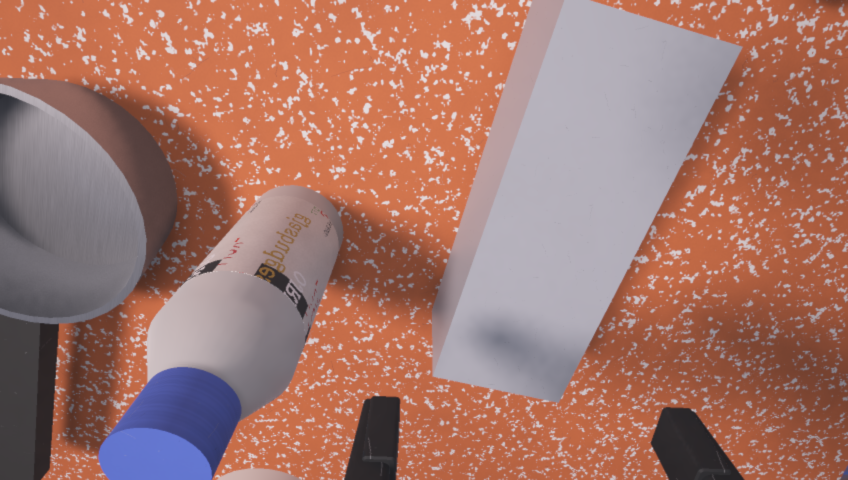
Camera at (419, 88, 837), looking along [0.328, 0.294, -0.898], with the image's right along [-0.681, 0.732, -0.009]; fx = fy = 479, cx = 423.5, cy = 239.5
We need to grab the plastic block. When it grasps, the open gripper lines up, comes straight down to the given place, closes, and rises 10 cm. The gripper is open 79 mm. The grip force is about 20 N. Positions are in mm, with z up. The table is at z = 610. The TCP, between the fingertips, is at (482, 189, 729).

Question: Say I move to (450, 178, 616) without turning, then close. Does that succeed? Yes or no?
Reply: No

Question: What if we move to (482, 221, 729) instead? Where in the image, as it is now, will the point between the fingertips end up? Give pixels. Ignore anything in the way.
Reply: (592, 469)

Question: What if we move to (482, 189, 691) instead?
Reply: (509, 343)
